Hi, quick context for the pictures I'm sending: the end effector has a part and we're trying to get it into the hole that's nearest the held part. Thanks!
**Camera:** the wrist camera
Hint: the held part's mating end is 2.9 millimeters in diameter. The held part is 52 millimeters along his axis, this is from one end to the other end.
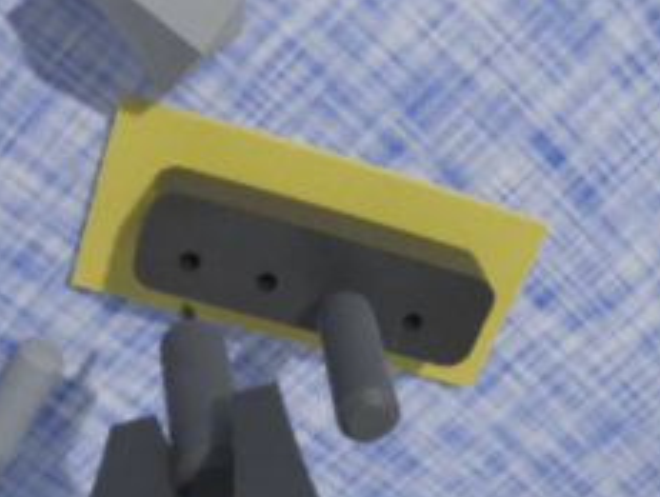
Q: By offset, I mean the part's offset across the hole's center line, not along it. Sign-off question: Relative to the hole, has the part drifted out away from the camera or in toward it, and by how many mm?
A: In toward the camera, 1.7 mm

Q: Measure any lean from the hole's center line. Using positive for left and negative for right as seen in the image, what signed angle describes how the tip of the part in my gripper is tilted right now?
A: 5°
